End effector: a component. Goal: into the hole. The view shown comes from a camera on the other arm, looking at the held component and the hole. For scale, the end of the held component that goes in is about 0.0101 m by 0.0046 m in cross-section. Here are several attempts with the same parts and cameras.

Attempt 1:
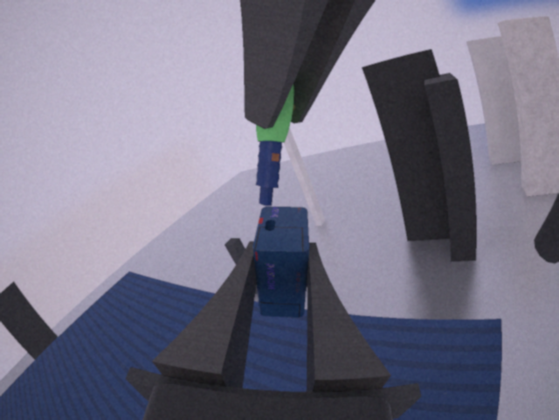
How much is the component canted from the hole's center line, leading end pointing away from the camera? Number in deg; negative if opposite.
-20.7

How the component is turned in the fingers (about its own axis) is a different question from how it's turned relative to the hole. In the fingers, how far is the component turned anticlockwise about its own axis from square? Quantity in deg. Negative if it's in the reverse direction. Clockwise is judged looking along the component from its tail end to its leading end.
-22.6

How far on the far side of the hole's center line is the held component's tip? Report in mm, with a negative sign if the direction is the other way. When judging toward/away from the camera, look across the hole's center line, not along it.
1.2

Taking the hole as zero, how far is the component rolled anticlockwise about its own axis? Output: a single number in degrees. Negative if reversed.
31.0

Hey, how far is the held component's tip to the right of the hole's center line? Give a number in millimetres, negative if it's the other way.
-2.2
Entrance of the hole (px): [270, 225]
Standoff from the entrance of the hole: 12.2 mm

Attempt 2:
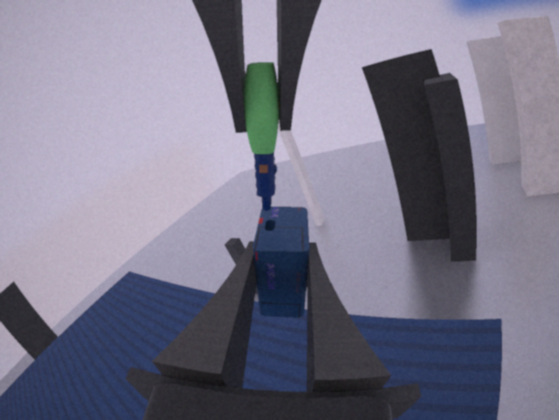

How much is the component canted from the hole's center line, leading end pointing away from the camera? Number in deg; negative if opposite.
4.7

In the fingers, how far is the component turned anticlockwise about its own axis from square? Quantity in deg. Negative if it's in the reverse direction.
-5.6

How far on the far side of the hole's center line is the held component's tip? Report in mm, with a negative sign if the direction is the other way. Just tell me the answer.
1.7

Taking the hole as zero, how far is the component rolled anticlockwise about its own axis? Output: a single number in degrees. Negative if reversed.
0.9

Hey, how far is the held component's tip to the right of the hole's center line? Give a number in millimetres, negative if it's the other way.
-1.3
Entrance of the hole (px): [270, 225]
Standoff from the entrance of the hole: 11.4 mm
